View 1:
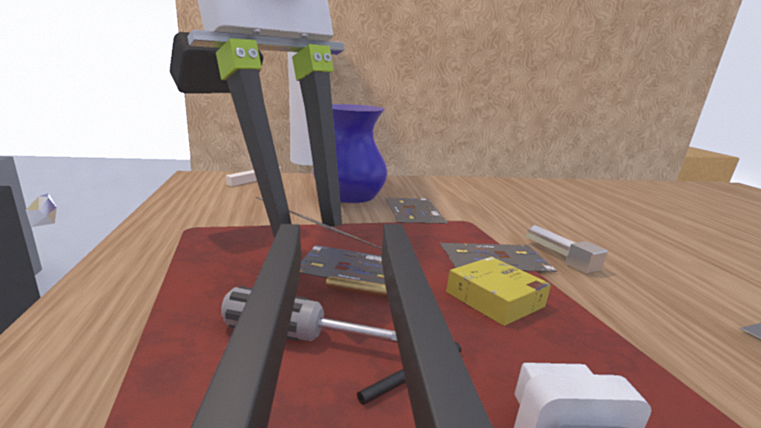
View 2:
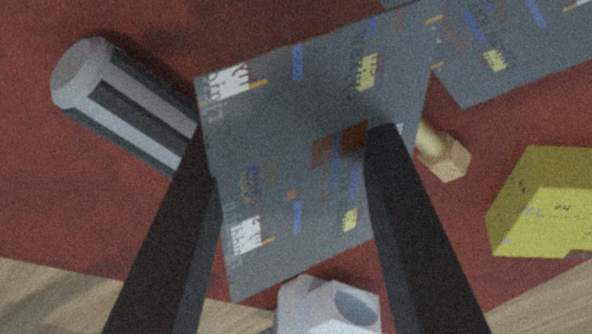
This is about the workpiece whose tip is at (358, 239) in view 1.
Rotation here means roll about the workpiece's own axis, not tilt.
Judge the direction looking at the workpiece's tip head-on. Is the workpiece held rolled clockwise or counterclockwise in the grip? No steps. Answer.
Clockwise
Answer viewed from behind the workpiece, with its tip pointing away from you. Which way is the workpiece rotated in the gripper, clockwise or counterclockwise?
Counterclockwise
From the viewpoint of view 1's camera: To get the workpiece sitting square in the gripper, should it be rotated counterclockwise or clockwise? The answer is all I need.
Counterclockwise
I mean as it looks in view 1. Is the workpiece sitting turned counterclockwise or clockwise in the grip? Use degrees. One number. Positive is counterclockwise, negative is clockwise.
-28
